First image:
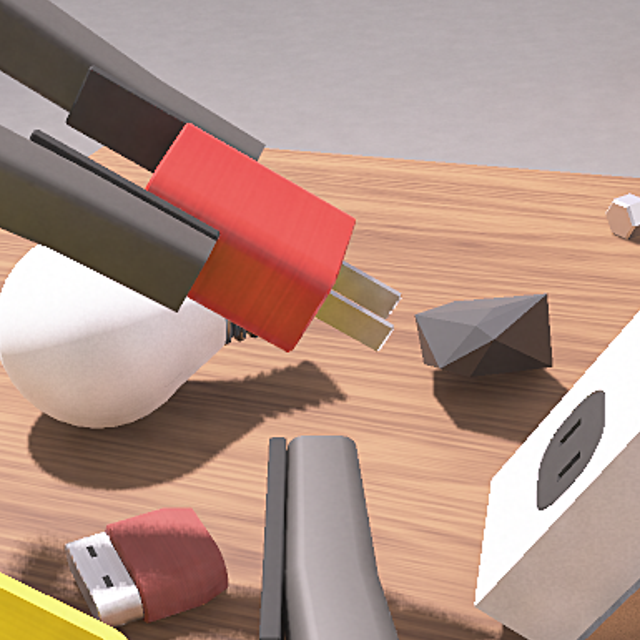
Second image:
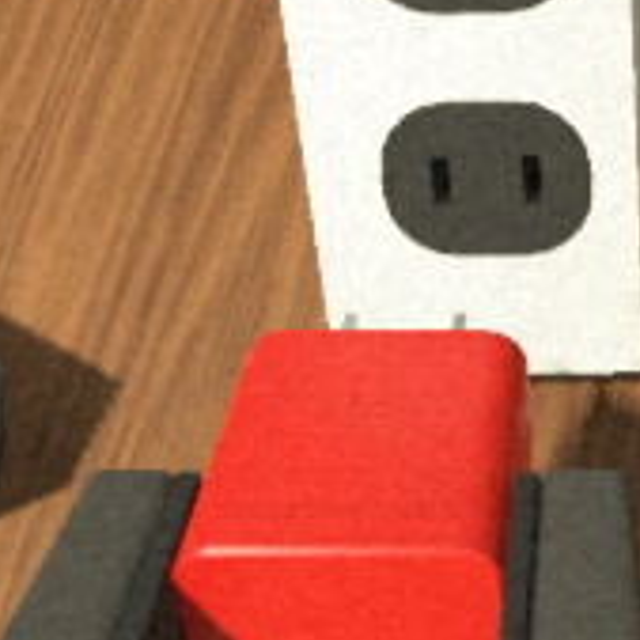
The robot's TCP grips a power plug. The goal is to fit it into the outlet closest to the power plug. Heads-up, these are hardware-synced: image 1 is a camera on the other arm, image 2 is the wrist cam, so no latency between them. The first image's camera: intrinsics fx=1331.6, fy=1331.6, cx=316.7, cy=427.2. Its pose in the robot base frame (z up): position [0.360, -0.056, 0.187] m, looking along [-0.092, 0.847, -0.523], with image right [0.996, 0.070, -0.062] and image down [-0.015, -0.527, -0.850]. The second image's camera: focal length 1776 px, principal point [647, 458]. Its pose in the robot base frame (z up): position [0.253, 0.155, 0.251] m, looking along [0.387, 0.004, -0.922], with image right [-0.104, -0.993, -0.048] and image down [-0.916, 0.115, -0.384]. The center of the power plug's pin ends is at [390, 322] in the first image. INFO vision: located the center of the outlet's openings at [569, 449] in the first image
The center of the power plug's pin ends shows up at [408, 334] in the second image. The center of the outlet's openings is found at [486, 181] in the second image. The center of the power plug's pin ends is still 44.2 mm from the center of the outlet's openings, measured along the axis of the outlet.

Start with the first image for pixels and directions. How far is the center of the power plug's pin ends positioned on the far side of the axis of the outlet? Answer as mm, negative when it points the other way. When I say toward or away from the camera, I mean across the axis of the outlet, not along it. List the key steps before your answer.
The first image: tip at [390, 322], outlet at [569, 449]
The second image: tip at [408, 334], outlet at [486, 181]
Let g be the gap along the axis, d the offset away from the first image's camera, and s the offset downward in the first image
s ≈ -2.3 mm
In the first image it looks 43.2 mm out along the axis: 0.95 g + 0.3 d = 43.2
In the second image it looks -4.1 mm across the axis (right is positive): -0.69 d + 0.72 s = -4.1
Solving: g = 44.4 mm, d = 3.5 mm
Answer: +3.5
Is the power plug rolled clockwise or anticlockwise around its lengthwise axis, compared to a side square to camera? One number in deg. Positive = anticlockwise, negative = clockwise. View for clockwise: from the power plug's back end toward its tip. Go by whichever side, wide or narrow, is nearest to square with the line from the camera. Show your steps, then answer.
Across its tip, its midline runs from [382, 334] to [398, 311]
Square to the camera, that would run from [382, 336] to [398, 309]
So it's rolled about 30° clockwise
Answer: -30
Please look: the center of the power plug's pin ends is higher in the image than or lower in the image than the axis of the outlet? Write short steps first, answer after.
Tip at [390, 322], outlet at [569, 449]
Gap along the axis ≈ 44.2 mm
Pushed straight in, it lands at [571, 437]
Its miss has a component of 11.2 px toward the top of the picture
Scale that way ≈ 4.93 px/mm
Offset = 11.2 / 4.93 = 2.3 mm
Answer: higher
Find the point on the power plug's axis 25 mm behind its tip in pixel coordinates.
[281, 261]
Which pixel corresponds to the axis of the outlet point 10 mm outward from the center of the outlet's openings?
[528, 423]
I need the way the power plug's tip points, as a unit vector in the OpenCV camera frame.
[0.87, 0.47, 0.15]
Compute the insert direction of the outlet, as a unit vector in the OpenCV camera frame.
[0.84, 0.52, 0.14]
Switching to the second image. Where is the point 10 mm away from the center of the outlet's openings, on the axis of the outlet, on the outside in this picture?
[478, 212]
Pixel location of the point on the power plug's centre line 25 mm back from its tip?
[382, 456]
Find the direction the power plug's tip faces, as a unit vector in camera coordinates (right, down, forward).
[0.00, -0.58, 0.82]
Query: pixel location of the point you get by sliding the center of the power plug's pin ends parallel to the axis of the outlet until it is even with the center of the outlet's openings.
[456, 179]
